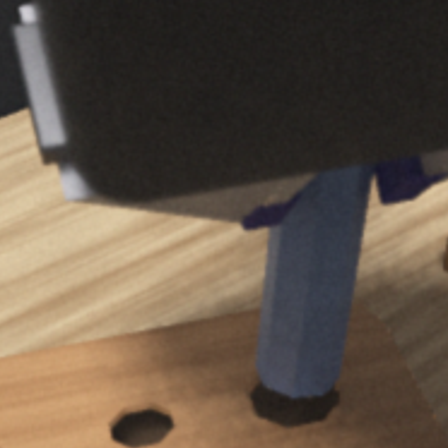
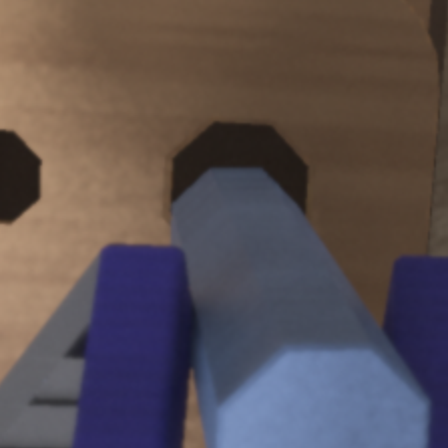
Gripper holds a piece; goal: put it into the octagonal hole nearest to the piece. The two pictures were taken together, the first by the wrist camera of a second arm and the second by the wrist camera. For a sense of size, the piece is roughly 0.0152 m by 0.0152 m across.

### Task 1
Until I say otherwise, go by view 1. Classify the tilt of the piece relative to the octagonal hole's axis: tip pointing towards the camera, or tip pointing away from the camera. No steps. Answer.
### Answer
towards

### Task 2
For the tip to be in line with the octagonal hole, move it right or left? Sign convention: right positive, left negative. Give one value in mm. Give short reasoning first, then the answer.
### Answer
Tip at [297, 373], octagonal hole at [294, 392]
Gap along the axis ≈ 7.6 mm
Pushed straight in, it lands at [298, 401]
Its miss has a component of 3.6 px right
Scale that way ≈ 4.98 px/mm
Offset = 3.6 / 4.98 = 0.7 mm
Answer: -0.7

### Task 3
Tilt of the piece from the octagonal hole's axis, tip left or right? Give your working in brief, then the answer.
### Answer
Tip at [297, 373]
30 mm back along its center line: [315, 237]
If it were straight, that would be at [289, 243]
The difference has a component of 26.5 px right
At about 5.75 px/mm, that's 26.5 / 5.75 = 4.6 mm
Its rear end leans asin(4.6 / 30) = 9° that way, so its tip points left
Answer: left

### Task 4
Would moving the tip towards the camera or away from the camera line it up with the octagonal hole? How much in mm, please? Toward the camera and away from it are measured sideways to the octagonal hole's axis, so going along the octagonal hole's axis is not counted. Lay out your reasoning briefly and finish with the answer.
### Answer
View 1: tip at [297, 373], octagonal hole at [294, 392]
View 2: tip at [233, 229], octagonal hole at [238, 191]
Let g be the gap along the axis, d the offset away from view 1's camera, and s the offset to the right in view 1
s ≈ 0.7 mm
In view 1 it looks 3.7 mm out along the axis: 0.74 g + 0.67 d = 3.7
In view 2 it looks 4.6 mm out along the axis: 0.25 g - 0.97 d = 4.6
Solving: g = 7.5 mm, d = -2.8 mm
Answer: away, 2.8 mm

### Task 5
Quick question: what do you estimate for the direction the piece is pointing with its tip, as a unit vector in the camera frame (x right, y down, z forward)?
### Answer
[-0.14, 0.77, 0.63]

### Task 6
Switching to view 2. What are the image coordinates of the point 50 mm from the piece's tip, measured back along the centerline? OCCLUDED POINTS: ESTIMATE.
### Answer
[292, 370]

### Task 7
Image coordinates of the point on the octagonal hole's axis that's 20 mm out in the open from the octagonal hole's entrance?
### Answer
[226, 234]

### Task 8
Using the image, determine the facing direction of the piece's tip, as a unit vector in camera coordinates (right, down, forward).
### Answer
[-0.23, -0.13, 0.96]

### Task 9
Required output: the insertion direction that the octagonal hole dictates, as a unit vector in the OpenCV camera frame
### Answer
[-0.06, -0.17, 0.98]

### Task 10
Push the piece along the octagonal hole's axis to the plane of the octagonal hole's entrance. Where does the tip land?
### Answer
[238, 213]

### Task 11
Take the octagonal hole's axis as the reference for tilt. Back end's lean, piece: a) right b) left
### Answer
a

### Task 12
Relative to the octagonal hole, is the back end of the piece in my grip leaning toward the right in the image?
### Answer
Yes
